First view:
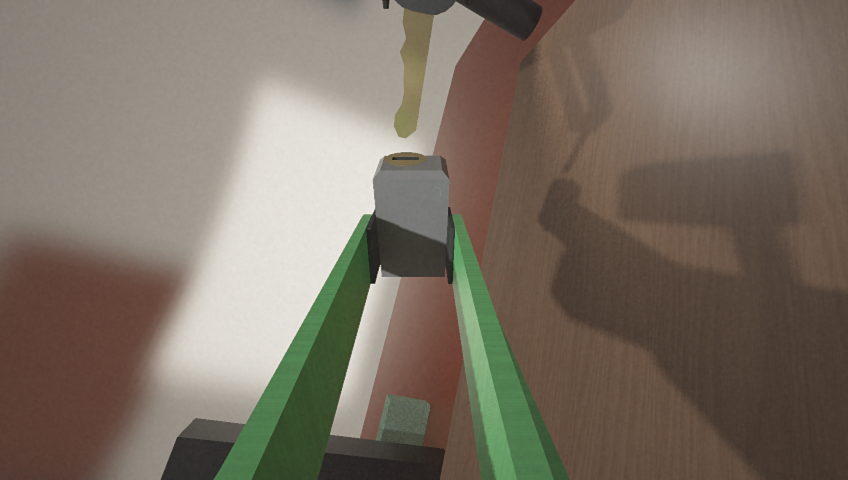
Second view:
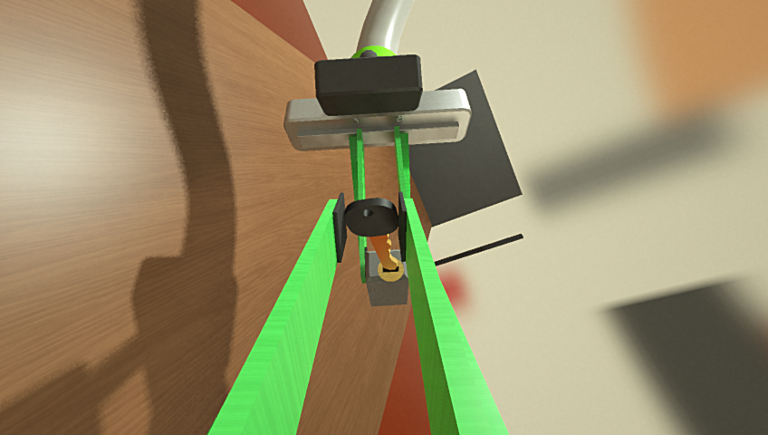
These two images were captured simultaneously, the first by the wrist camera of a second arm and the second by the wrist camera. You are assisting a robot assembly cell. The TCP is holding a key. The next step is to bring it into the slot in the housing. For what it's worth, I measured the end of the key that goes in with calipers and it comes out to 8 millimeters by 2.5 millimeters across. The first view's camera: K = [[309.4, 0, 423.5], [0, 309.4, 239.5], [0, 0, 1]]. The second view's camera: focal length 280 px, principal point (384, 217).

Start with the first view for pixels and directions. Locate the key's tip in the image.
(402, 136)
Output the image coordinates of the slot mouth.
(405, 158)
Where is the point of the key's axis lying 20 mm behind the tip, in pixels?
(411, 66)
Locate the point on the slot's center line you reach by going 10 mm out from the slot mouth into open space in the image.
(404, 126)
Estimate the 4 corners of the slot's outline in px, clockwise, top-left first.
(392, 157), (418, 157), (418, 160), (391, 160)
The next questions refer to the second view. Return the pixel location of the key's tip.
(392, 267)
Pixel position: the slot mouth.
(390, 269)
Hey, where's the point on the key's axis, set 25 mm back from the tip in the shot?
(381, 242)
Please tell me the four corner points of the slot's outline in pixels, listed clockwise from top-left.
(382, 267), (398, 266), (399, 271), (382, 272)
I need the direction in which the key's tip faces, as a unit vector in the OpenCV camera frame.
[0.21, 0.58, 0.79]
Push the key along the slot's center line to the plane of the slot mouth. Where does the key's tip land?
(392, 273)
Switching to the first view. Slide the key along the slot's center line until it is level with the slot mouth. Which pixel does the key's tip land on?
(403, 156)
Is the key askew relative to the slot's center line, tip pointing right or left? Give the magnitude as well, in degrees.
10° left
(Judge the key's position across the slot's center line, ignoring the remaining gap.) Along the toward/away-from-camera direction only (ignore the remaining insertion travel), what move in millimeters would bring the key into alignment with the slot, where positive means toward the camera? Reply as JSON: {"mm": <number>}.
{"mm": 2.2}
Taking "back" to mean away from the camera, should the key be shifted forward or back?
forward
